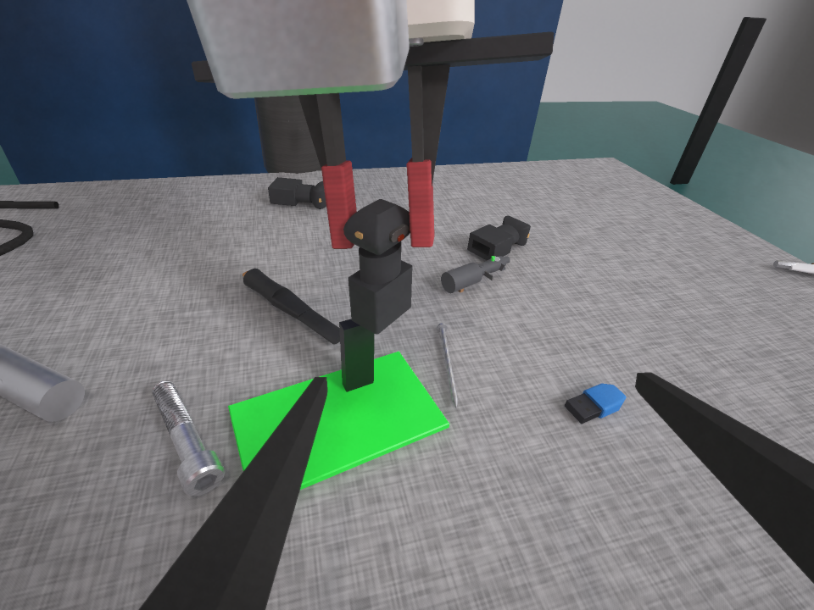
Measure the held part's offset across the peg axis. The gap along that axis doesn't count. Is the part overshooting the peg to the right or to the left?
right

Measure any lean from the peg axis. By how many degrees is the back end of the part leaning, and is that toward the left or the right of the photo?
2°, toward the left.

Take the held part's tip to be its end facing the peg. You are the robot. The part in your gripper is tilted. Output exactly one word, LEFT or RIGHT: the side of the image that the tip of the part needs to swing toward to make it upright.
LEFT

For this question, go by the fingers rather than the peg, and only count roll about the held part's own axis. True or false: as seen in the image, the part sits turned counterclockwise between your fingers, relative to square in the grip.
False

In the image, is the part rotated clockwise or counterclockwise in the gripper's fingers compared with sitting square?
clockwise

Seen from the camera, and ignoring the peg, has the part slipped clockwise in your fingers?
Yes

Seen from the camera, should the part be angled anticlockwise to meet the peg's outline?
No
